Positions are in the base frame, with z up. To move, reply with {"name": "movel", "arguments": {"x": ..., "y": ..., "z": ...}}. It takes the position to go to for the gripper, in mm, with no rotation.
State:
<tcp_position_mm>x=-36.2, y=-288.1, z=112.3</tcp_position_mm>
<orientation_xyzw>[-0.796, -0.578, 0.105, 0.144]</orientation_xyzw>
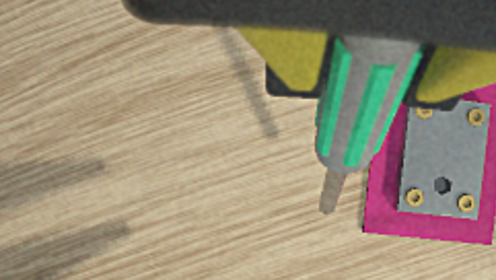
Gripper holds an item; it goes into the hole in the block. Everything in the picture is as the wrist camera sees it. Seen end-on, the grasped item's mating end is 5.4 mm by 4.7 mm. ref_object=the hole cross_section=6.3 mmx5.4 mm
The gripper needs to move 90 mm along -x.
{"name": "movel", "arguments": {"x": -126.2, "y": -288.1, "z": 112.3}}
